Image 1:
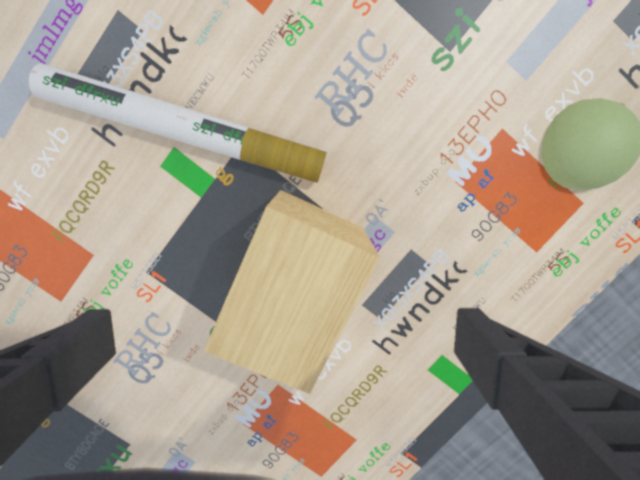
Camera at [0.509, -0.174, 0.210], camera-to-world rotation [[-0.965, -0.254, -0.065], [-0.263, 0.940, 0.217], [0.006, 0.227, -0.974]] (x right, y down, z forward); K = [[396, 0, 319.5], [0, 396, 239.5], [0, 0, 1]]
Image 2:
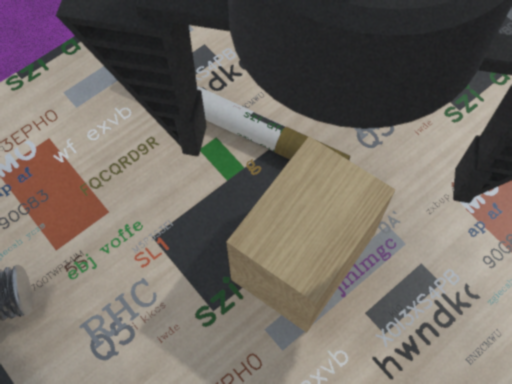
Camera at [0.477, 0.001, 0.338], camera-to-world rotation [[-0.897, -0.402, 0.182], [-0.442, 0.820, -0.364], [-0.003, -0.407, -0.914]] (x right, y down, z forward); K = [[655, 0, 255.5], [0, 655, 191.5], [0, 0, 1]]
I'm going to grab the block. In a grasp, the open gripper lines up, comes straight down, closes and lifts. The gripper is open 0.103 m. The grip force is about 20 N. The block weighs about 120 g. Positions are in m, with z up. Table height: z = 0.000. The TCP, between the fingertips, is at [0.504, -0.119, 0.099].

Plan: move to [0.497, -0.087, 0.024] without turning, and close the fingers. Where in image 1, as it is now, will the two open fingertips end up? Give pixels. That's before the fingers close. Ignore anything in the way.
[193, 324] and [397, 323]

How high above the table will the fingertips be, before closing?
0.024 m

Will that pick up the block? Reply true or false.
true

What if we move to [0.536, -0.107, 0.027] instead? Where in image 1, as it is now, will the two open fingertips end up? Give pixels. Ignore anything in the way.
[119, 270] and [333, 269]

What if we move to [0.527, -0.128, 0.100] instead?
[39, 287] and [391, 286]

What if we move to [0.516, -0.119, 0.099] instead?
[77, 323] and [419, 322]

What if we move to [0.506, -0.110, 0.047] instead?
[167, 295] and [403, 294]

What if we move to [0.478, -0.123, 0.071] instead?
[224, 304] and [499, 304]

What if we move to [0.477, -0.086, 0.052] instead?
[218, 365] and [451, 364]

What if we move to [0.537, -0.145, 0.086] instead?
[46, 214] and [372, 213]
